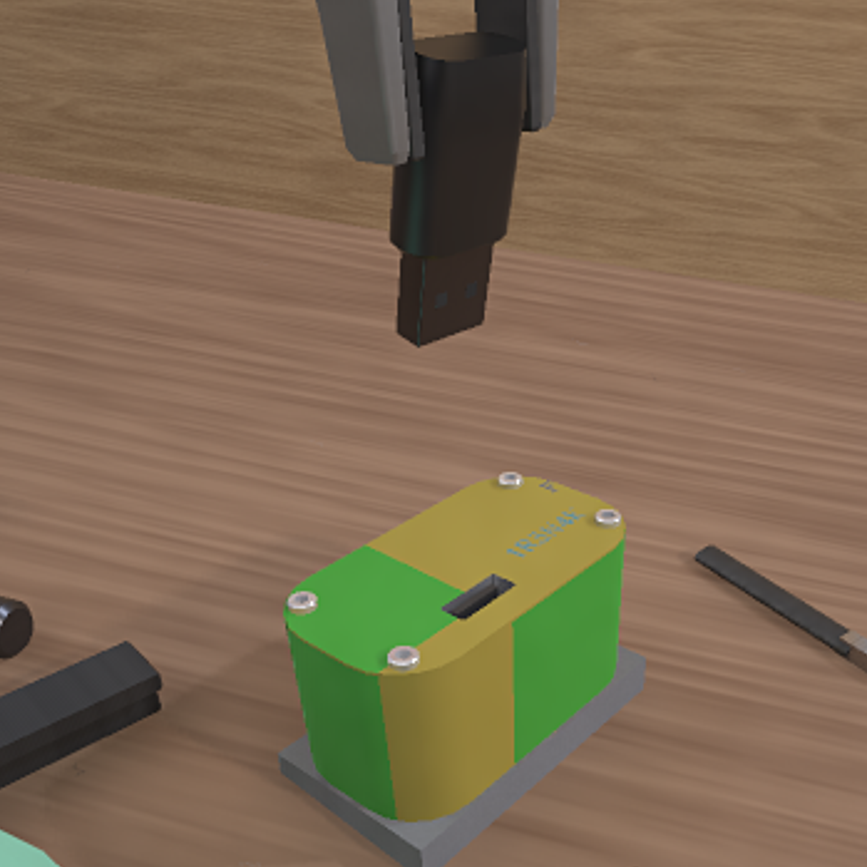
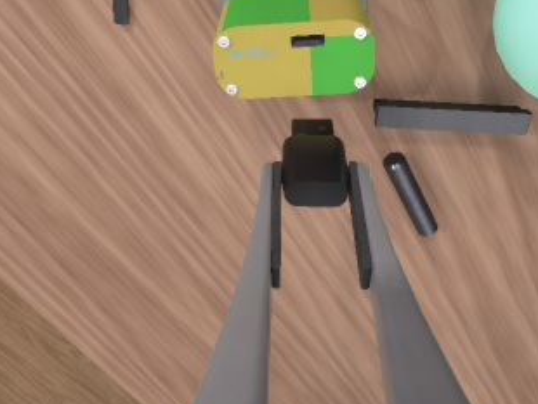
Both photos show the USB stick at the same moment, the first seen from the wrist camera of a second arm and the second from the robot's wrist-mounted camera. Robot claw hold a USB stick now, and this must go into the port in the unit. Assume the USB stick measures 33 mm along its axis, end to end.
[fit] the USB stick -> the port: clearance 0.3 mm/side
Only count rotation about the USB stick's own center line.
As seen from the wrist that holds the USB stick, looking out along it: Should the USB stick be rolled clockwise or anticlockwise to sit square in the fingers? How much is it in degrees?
0°
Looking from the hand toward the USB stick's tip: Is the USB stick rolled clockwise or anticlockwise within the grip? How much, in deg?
0°
